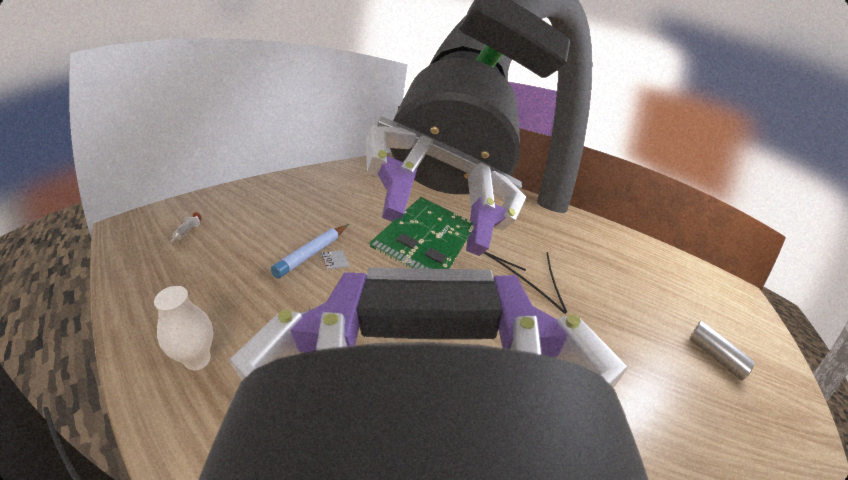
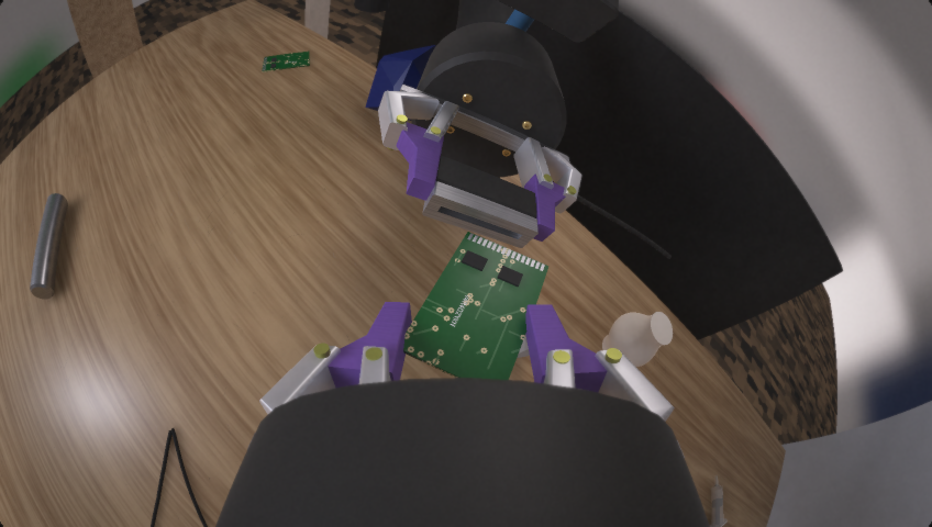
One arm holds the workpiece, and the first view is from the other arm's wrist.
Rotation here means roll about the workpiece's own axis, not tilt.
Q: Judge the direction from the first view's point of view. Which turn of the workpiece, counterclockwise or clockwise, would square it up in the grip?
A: clockwise
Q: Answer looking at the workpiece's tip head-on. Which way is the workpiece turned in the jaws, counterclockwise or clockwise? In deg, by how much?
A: counterclockwise, 9°
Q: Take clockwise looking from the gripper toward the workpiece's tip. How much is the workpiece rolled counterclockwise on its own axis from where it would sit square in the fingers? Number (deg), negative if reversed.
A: -9
